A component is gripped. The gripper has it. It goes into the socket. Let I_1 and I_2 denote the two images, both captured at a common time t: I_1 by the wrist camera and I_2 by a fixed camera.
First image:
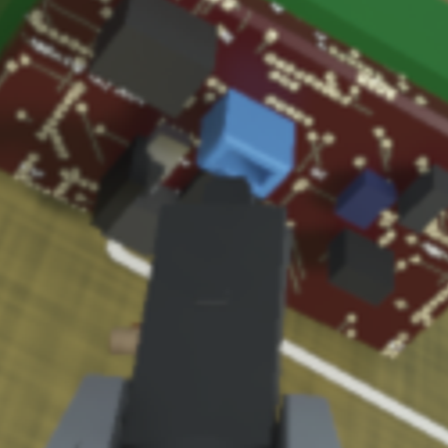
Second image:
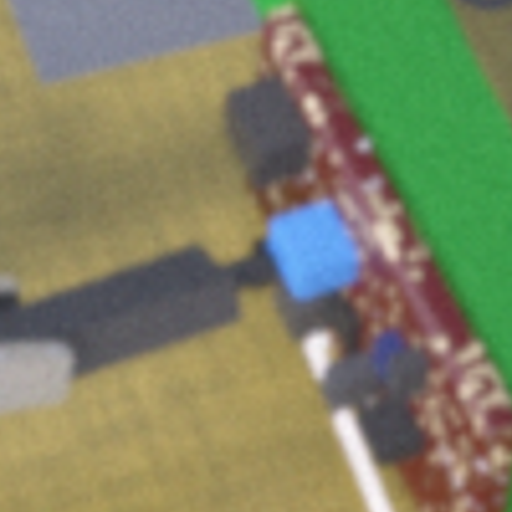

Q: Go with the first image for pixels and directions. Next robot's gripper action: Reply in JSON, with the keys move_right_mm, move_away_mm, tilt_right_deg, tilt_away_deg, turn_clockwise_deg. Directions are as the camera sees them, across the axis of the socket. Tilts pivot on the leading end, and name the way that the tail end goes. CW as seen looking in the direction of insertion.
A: {"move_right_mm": 1.3, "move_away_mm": -0.6, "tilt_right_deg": 0, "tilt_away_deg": 0, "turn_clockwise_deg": 36}
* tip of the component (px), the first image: x=230, y=179
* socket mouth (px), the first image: x=244, y=169
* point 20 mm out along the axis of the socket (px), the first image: x=230, y=308
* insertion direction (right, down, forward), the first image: [0.02, -0.60, 0.80]
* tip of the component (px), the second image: x=271, y=263
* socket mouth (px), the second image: x=284, y=260
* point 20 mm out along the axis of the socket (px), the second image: x=137, y=311
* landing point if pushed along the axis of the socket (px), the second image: x=280, y=260
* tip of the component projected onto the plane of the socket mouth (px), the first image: x=231, y=171
